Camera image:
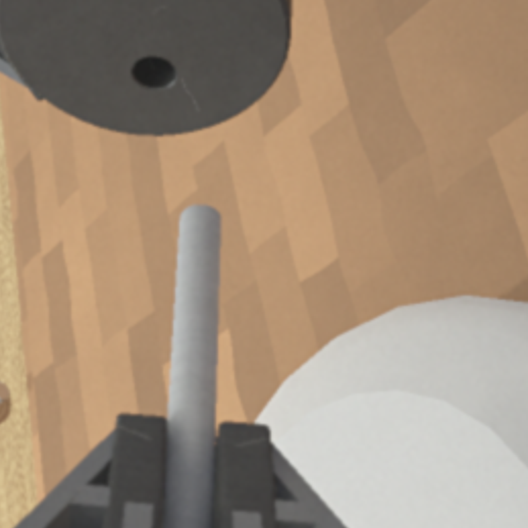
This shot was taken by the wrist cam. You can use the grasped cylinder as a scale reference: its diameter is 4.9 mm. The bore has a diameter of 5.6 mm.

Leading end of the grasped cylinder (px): x=200, y=217
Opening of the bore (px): x=154, y=73
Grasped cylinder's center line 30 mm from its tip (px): x=191, y=430
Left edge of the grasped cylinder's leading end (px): x=180, y=216
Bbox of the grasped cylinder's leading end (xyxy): [180, 202, 221, 232]
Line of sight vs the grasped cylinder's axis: 45°
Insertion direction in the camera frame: [0.11, -0.90, 0.42]
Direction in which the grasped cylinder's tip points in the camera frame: [0.08, -0.81, 0.58]
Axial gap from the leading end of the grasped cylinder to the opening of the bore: 20.2 mm
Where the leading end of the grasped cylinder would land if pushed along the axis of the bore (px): x=212, y=88
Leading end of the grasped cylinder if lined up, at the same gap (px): x=137, y=203
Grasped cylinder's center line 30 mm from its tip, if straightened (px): x=179, y=452
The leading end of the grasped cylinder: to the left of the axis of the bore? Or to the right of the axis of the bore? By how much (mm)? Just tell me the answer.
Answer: Right, 7.6 mm
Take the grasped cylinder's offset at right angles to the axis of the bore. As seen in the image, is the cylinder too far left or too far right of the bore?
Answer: Too far right
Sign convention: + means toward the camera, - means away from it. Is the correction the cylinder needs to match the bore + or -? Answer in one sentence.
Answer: The correction is +.
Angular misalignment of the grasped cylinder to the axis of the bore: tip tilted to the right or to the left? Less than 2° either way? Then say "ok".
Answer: ok
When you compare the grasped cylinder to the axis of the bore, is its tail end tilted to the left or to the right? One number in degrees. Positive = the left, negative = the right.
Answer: -1
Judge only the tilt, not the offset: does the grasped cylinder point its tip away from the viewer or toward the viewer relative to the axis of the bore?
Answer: Away
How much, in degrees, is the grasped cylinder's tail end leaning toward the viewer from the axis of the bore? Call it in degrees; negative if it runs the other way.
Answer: 10
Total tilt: 10°
